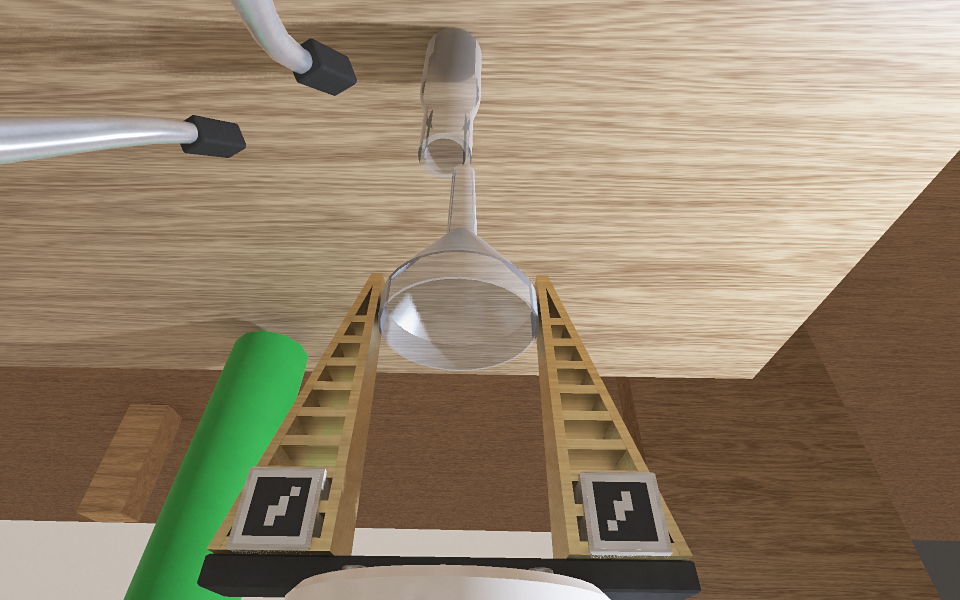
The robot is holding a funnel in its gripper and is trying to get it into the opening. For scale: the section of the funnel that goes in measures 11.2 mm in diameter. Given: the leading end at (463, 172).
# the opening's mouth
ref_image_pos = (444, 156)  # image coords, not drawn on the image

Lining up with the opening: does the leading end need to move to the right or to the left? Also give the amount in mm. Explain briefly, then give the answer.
Leading end at (463, 172), opening at (444, 156)
Gap along the axis ≈ 11.0 mm
Pushed straight in, it lands at (464, 156)
Its miss has a component of 19.4 px to the right
Scale that way ≈ 2.37 px/mm
Offset = 19.4 / 2.37 = 8.2 mm
Answer: 8.2 mm left

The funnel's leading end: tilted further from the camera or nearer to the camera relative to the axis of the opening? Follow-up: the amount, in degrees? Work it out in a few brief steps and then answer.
Leading end at (463, 172)
50 mm back along its center line: (460, 262)
If it were straight, that would be at (459, 263)
The difference has a component of 1.0 px nearer to the camera
At about 1.97 px/mm, that's 1.0 / 1.97 = 0.5 mm
Its rear end leans asin(0.5 / 50) = 1° that way, so its leading end points further from the camera
Answer: 1° further

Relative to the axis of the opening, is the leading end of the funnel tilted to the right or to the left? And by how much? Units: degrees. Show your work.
Leading end at (463, 172)
50 mm back along its center line: (460, 262)
If it were straight, that would be at (459, 263)
The difference has a component of 1.4 px to the right
At about 2.91 px/mm, that's 1.4 / 2.91 = 0.5 mm
Its rear end leans asin(0.5 / 50) = 1° that way, so its leading end points to the left
Answer: 1° left
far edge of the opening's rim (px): (444, 173)
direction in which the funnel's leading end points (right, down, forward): [0.01, -0.77, 0.63]
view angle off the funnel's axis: 37°
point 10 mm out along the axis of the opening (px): (443, 171)
